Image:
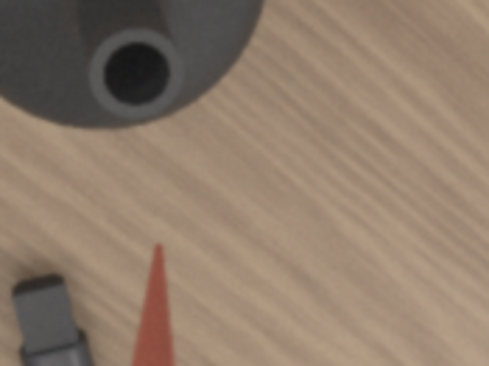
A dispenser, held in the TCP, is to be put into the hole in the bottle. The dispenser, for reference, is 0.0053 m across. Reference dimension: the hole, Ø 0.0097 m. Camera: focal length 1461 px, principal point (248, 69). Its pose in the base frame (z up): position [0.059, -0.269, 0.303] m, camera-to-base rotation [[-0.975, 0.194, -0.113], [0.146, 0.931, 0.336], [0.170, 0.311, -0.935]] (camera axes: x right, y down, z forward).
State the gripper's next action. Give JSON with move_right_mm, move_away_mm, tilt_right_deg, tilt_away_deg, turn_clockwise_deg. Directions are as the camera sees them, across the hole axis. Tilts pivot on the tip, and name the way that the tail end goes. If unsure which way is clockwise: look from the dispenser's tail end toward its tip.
{"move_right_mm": 3.5, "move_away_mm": -10.0, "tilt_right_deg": 8, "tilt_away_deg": 1, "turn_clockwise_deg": 0}
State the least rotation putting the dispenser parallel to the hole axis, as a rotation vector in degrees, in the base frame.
[-1, -8, 0]
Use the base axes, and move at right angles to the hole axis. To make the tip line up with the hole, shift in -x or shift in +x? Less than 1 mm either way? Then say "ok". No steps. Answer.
-x
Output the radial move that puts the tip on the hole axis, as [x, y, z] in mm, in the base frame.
[-2.6, -10.3, 0.0]
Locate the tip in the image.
(158, 247)
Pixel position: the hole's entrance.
(136, 74)
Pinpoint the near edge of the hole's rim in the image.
(127, 43)
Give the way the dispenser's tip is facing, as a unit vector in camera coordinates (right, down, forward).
[-0.04, -0.32, 0.95]
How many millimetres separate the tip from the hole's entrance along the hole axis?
35.4 mm
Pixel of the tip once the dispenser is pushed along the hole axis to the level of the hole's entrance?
(131, 143)
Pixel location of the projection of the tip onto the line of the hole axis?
(165, 166)
